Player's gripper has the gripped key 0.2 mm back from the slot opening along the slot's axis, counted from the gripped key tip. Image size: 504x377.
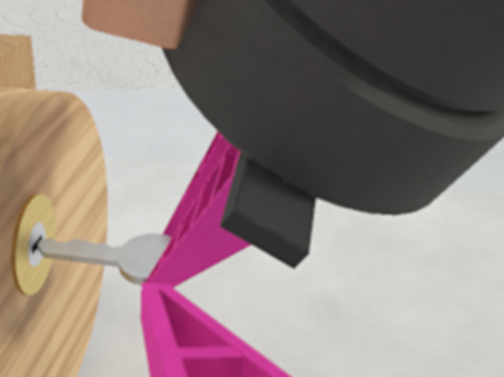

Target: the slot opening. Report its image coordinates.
[36, 244]

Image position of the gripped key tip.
[39, 245]

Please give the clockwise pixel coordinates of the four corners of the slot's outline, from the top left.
[41, 233], [42, 241], [32, 255], [31, 247]

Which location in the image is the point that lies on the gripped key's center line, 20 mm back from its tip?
[99, 253]

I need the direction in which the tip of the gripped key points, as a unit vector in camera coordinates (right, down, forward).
[-0.96, -0.09, 0.27]

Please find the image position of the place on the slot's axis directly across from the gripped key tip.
[37, 244]

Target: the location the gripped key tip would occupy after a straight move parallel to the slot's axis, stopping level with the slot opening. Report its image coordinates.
[38, 245]

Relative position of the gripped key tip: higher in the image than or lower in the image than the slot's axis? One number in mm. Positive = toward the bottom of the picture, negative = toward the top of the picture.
0.4

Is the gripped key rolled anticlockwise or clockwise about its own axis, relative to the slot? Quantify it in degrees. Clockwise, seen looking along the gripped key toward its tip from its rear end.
Unclear from this view: somewhere between 13° clockwise and 16° anticlockwise. I'd look again from closer, or from another side.
